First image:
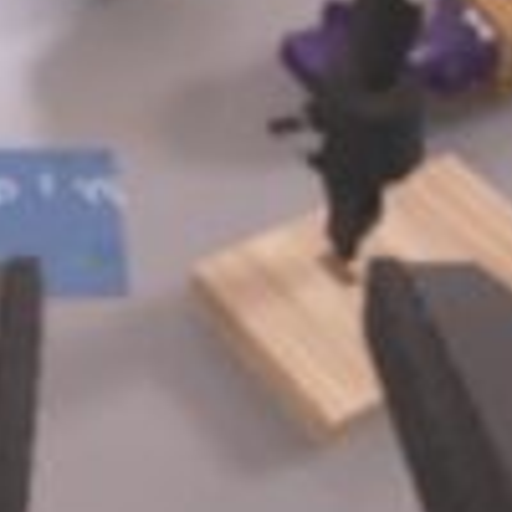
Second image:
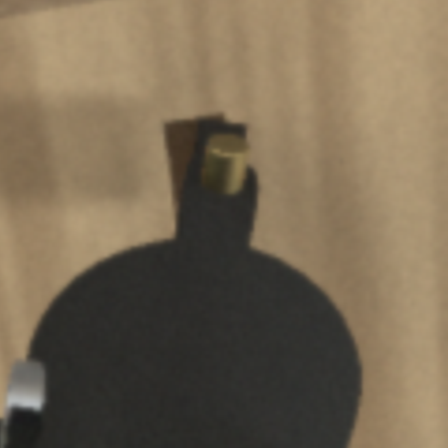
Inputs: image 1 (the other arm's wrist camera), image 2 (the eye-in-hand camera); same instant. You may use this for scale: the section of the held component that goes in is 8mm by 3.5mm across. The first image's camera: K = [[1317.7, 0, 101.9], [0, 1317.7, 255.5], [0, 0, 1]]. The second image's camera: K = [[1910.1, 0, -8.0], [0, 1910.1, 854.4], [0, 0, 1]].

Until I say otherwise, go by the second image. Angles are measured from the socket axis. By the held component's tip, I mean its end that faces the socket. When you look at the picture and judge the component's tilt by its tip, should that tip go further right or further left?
The tip should go further left.
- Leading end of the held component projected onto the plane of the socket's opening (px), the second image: (212, 149)
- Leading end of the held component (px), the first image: (340, 247)
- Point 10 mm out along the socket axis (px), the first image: (348, 230)

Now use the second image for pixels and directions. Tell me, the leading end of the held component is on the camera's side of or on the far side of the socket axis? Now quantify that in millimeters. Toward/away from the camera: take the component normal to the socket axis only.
Camera's side, 2.1 mm

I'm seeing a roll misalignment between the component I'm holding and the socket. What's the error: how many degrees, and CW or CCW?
16° CW

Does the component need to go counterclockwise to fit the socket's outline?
Yes
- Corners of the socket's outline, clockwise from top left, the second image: (162, 125), (224, 115), (236, 228), (176, 237)
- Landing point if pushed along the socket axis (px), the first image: (337, 259)
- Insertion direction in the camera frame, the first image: [-0.05, 0.70, 0.71]
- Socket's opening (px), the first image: (339, 268)
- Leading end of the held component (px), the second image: (214, 169)
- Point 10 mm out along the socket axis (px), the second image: (204, 241)
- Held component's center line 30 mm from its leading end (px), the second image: (189, 409)
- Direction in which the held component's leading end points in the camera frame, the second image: [0.13, -0.75, 0.65]

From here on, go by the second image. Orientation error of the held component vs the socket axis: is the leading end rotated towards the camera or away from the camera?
Towards

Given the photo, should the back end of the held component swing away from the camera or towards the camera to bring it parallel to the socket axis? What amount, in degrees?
Towards, 3°
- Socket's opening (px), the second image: (199, 177)
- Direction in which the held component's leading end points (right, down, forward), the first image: [0.01, 0.64, 0.77]
